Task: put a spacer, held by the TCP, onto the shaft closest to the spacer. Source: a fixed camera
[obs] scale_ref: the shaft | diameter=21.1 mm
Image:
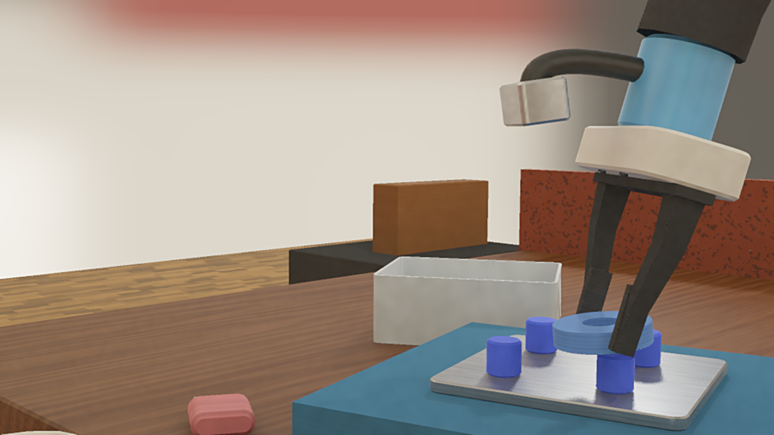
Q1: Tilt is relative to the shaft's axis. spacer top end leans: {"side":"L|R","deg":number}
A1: {"side":"L","deg":6}

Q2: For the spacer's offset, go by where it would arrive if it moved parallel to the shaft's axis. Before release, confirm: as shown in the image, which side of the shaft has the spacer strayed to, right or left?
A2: Left

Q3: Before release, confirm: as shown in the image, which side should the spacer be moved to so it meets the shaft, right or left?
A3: Right

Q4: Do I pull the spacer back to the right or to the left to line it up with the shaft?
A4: right
